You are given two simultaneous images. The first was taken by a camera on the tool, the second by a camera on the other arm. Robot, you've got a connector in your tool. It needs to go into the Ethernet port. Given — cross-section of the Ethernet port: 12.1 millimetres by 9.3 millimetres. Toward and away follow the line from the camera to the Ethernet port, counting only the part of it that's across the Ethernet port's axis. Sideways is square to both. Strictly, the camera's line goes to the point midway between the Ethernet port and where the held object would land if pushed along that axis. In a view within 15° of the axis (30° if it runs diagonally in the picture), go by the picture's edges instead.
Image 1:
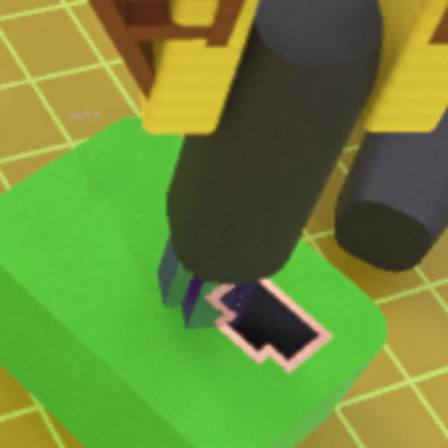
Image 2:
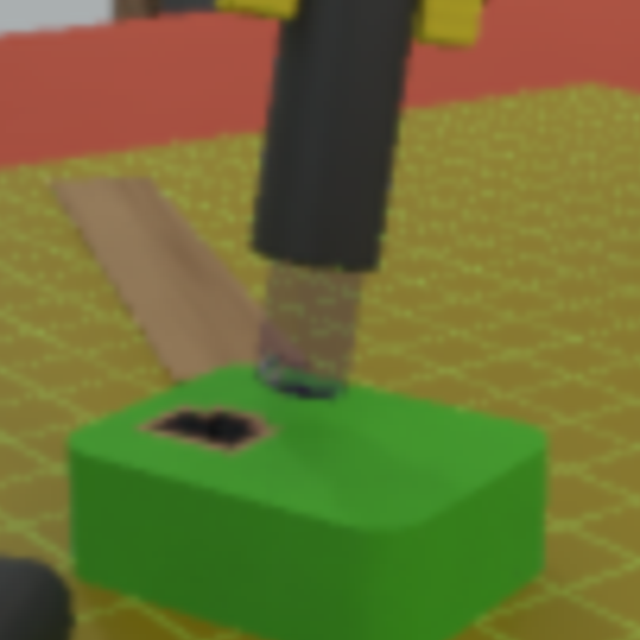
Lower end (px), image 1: [203, 286]
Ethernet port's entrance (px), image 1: [269, 317]
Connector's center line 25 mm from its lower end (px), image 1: [246, 178]
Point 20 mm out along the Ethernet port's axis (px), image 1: [334, 216]
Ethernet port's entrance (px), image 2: [207, 429]
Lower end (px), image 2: [295, 390]
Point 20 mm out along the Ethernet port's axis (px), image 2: [204, 262]
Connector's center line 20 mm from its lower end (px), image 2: [318, 220]
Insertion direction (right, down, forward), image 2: [-0.01, 0.95, 0.32]
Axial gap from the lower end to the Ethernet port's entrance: 4 mm
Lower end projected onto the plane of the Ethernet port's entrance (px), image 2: [295, 424]
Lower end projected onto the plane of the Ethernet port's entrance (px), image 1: [192, 306]

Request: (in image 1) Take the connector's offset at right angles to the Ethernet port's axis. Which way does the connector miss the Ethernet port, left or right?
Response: left

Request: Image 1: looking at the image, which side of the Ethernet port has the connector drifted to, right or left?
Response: left

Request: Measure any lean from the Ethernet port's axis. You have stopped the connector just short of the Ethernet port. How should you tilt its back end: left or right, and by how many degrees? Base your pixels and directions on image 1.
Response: Right, 4°

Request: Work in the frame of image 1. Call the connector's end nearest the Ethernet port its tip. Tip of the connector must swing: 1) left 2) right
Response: 1

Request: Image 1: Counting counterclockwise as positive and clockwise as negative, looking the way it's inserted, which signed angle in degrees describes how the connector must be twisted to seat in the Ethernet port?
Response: 37°

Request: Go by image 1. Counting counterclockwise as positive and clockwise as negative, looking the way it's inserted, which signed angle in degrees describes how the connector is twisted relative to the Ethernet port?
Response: -37°

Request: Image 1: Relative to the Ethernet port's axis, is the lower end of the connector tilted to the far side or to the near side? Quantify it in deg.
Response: 14 degrees to the far side

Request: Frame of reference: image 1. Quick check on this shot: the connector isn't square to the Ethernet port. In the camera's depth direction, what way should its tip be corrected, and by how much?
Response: Toward the camera, 14°
